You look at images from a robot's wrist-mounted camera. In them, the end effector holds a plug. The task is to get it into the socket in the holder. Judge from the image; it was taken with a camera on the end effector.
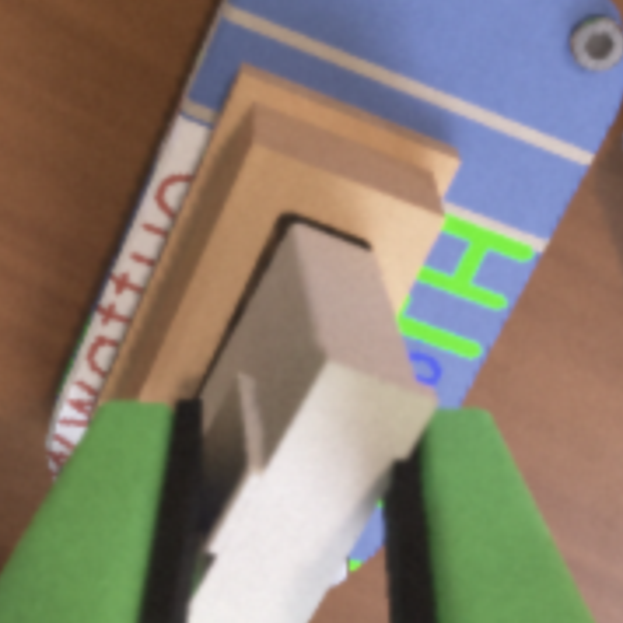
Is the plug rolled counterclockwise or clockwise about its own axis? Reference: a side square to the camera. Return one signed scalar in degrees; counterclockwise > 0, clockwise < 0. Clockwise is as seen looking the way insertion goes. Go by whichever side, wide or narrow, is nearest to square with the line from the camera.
-33
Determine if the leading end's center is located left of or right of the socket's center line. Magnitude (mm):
right, 0.1 mm
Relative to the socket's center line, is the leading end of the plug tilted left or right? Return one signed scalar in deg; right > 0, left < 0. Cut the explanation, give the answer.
-5
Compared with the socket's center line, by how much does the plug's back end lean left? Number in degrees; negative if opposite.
-5
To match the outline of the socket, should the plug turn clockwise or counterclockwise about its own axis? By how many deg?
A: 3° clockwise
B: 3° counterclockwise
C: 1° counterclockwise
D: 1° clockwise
B
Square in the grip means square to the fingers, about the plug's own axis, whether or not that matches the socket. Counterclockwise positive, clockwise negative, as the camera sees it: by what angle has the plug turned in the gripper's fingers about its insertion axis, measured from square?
-25°
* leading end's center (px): [268, 361]
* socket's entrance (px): [267, 355]
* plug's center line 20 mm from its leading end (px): [290, 499]
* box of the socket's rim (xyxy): [164, 207, 377, 490]
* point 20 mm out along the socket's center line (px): [268, 483]
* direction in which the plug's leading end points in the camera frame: [-0.13, -0.41, 0.90]
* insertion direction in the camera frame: [-0.06, -0.38, 0.92]
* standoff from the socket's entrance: 1.5 mm
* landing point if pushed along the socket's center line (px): [268, 353]
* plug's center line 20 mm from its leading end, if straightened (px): [269, 493]
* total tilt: 5°
